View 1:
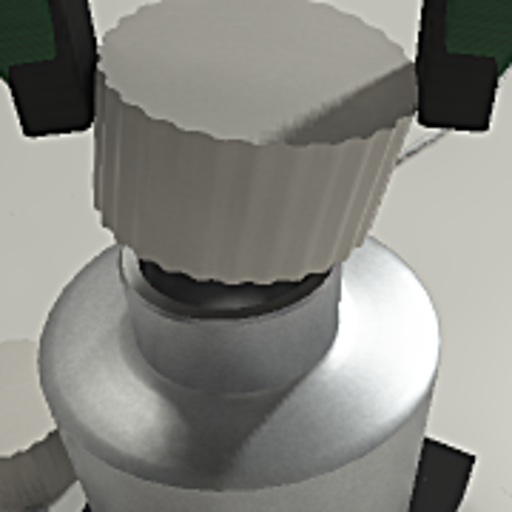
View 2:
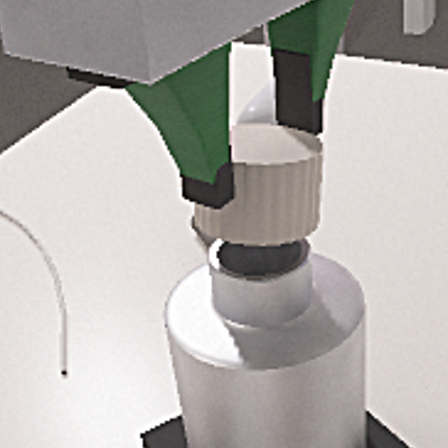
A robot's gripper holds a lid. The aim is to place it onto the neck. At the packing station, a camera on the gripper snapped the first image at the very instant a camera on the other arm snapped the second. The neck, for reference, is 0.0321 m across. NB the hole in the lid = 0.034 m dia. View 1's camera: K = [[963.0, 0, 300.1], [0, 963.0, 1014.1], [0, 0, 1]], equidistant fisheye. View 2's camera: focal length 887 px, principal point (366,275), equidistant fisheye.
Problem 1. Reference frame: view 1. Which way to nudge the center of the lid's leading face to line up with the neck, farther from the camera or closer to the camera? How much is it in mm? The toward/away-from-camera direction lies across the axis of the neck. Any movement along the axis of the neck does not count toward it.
0.8 mm closer
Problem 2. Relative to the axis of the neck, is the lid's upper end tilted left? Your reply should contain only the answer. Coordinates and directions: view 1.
No
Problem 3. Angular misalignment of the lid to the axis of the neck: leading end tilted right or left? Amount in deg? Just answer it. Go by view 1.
10.2° left
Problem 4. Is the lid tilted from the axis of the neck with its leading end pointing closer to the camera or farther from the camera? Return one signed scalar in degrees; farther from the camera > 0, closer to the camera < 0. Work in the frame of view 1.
0.9
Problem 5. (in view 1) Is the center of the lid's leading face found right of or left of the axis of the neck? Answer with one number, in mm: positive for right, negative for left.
1.4
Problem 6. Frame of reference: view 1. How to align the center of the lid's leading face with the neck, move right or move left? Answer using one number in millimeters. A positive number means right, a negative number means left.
-1.4
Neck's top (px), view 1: (229,246)
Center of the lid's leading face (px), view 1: (235,193)
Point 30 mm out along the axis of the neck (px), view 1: (215,89)
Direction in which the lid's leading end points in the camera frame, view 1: [-0.18, 0.00, 0.98]
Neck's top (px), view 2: (259,251)
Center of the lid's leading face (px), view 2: (256,219)
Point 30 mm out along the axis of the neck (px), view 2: (252,164)
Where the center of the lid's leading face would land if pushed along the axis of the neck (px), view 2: (259,248)
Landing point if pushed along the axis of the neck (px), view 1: (239,242)
